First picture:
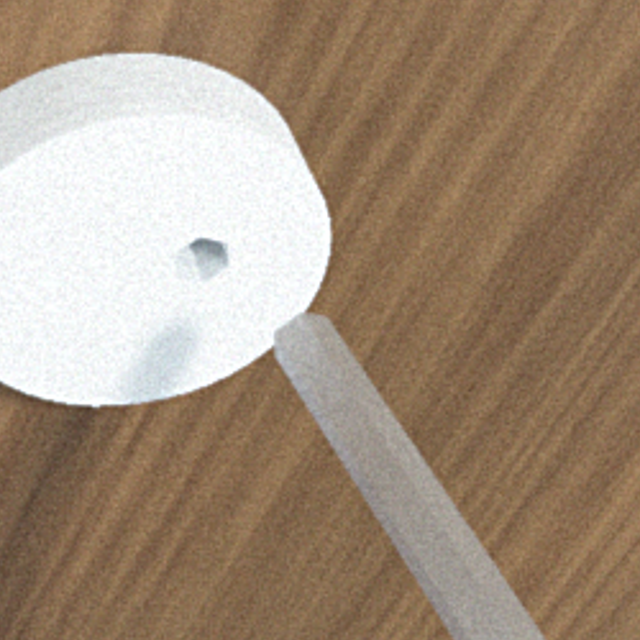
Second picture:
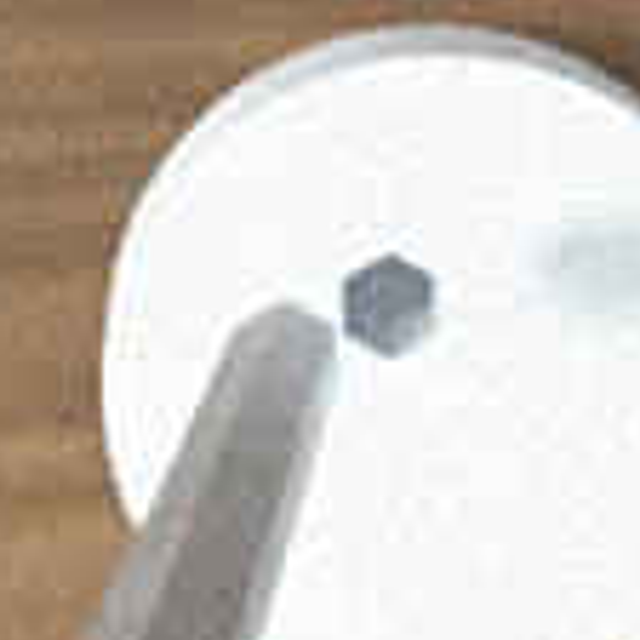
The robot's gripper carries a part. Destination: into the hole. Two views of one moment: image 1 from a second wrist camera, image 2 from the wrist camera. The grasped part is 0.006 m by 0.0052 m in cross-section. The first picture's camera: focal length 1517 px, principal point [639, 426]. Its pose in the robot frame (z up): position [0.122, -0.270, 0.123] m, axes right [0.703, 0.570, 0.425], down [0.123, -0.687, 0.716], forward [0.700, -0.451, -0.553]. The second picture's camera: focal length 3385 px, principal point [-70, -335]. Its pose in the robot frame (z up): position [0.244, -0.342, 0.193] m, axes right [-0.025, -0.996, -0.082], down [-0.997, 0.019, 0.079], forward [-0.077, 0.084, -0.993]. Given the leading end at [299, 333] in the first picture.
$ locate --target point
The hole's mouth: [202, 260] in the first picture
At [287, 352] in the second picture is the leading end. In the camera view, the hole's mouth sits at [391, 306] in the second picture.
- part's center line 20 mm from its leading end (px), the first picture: [393, 478]
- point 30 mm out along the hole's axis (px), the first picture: [292, 483]
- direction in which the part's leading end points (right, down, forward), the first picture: [-0.52, -0.65, 0.55]
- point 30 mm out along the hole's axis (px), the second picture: [426, 481]
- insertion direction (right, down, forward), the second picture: [0.08, -0.08, 0.99]
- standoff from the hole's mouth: 16.4 mm
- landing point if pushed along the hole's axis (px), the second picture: [280, 268]
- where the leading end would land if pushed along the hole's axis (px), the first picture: [248, 219]
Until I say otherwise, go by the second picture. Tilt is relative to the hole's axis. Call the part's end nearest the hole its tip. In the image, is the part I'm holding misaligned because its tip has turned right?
Yes
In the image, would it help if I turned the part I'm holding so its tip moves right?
No
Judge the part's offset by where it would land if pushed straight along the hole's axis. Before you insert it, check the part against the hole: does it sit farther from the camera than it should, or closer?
Closer
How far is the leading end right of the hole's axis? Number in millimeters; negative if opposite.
-5.7
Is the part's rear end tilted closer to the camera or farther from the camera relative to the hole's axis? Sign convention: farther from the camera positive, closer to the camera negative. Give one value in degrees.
-4
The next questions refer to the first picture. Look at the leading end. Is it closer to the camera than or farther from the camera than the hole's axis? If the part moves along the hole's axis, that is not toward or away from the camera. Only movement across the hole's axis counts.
closer
